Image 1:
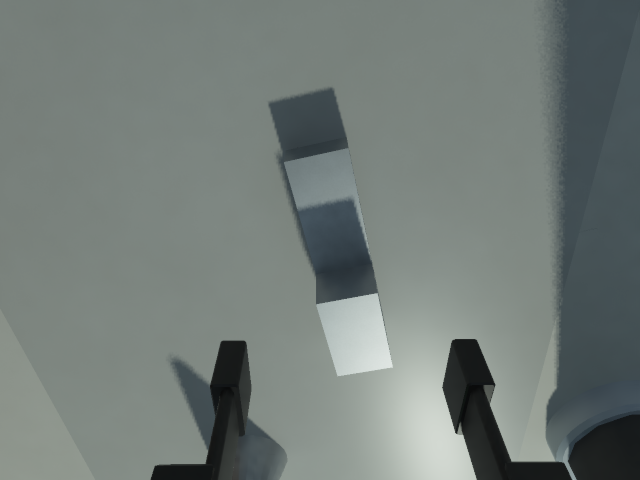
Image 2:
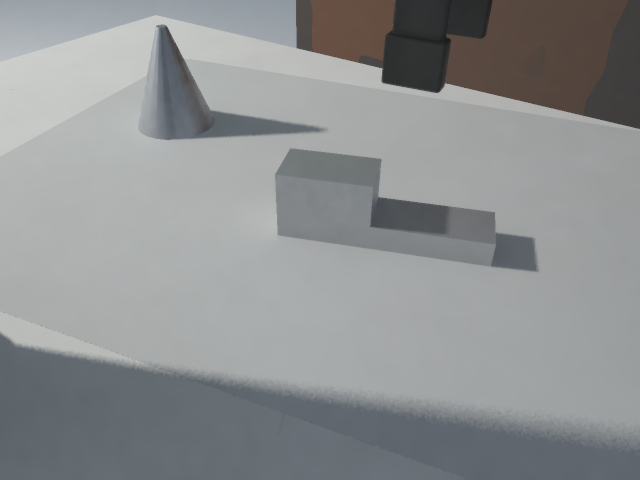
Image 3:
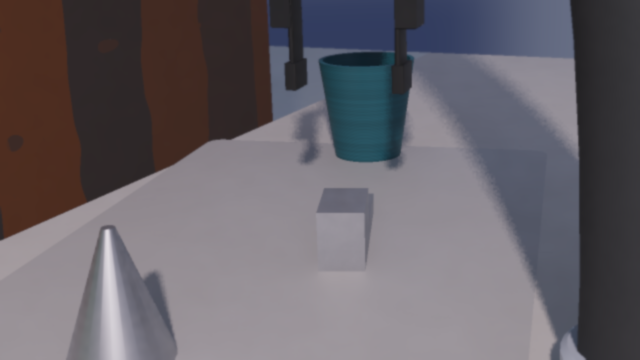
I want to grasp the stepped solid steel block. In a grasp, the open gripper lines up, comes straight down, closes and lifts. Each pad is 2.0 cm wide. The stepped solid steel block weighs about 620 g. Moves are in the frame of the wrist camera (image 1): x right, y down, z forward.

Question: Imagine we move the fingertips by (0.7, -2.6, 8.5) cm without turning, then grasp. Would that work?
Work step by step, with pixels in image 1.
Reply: Open fingertips: (289, 269) and (415, 269)
Their height above the table: 1.3 cm
Way in: clear.
The fingers overlap it by 2.4 cm from their tips.
Width at the pads: 3.2 cm
Once gripped, the pads press on it about 5° from head-on.
Weight: about 620 g
Center of mass: (346, 280), 0.4 cm horizontally from the middle of where it's gripped
The pads can hold that.
Answer: Yes.

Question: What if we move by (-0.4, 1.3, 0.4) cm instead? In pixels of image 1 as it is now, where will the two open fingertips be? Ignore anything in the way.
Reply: (240, 400) and (431, 399)
